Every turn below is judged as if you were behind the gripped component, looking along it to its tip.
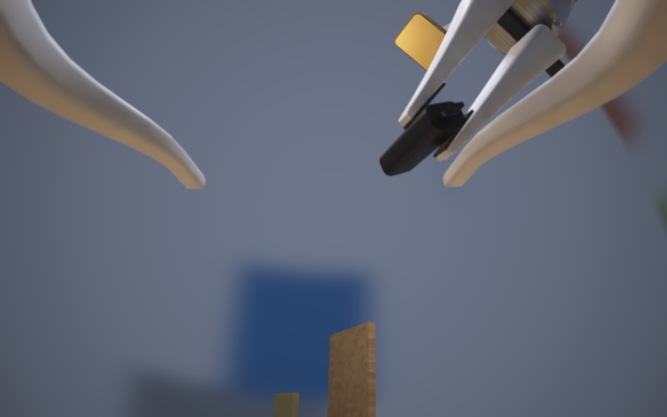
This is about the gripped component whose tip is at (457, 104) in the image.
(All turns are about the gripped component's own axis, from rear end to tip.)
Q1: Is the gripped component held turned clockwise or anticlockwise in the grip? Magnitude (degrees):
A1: 30° anticlockwise
